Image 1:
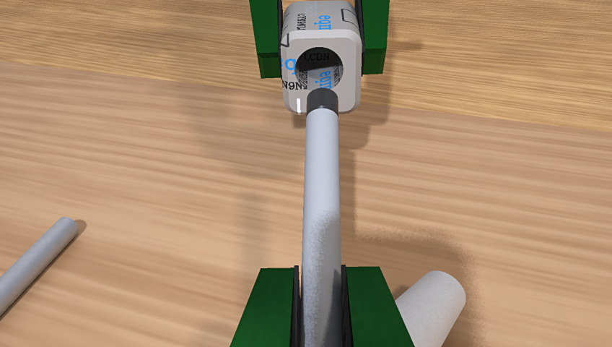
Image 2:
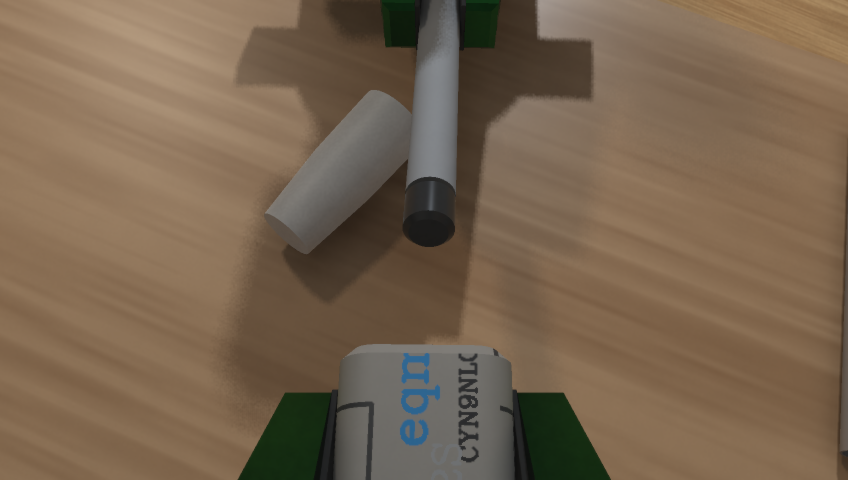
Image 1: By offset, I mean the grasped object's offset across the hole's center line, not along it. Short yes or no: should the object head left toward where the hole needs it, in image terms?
Yes
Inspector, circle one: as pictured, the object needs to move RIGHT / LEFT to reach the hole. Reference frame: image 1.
Left
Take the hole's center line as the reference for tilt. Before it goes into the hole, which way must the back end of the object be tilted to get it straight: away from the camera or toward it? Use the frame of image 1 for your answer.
The back end must be tilted 16° toward the camera.
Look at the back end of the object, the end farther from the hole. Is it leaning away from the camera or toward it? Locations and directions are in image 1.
Away
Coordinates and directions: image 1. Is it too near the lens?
Yes
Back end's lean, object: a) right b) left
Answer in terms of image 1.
b
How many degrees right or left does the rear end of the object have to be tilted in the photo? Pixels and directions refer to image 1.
2° right.
